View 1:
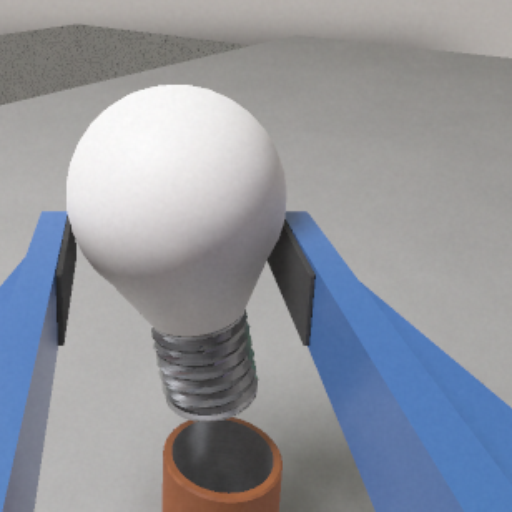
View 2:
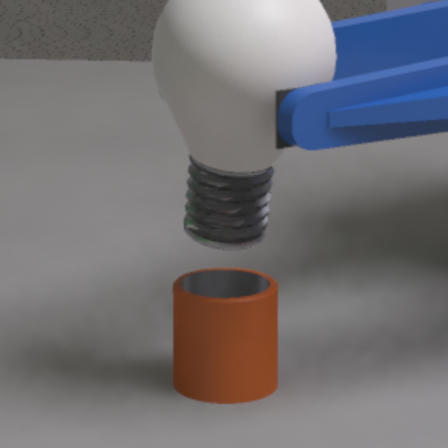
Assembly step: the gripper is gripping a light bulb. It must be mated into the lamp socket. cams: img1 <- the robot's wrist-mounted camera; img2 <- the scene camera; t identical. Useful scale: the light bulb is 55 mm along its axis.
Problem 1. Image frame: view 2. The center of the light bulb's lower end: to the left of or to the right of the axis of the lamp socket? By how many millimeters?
0.2 mm left
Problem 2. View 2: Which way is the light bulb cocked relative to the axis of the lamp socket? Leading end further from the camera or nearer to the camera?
further
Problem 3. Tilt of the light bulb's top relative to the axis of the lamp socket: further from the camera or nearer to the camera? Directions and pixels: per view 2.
nearer
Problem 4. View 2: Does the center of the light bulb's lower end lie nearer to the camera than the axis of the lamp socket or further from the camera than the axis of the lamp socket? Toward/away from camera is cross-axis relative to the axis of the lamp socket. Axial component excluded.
nearer
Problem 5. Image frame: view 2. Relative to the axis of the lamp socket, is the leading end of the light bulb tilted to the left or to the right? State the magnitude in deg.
5.7° left
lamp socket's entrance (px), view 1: [222, 453]
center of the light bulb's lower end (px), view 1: [211, 392]
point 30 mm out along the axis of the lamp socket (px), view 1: [229, 304]
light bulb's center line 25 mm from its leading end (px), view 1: [188, 265]
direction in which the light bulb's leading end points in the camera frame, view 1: [0.19, 0.95, 0.26]
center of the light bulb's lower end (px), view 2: [224, 232]
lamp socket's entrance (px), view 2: [225, 283]
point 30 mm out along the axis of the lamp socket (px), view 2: [225, 137]
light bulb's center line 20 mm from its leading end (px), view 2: [234, 139]
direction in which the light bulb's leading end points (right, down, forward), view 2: [-0.09, 0.93, 0.35]
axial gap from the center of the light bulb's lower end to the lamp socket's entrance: 11.5 mm
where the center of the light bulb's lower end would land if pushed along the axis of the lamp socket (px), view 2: [224, 287]
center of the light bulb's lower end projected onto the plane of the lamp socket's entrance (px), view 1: [209, 446]
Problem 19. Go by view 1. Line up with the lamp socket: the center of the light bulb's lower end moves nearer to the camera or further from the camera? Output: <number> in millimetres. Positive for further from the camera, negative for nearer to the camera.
-1.4
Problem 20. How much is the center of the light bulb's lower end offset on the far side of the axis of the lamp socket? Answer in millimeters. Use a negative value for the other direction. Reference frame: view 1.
1.4
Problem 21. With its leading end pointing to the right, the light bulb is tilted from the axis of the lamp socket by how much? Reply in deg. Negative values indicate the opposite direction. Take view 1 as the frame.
10.9
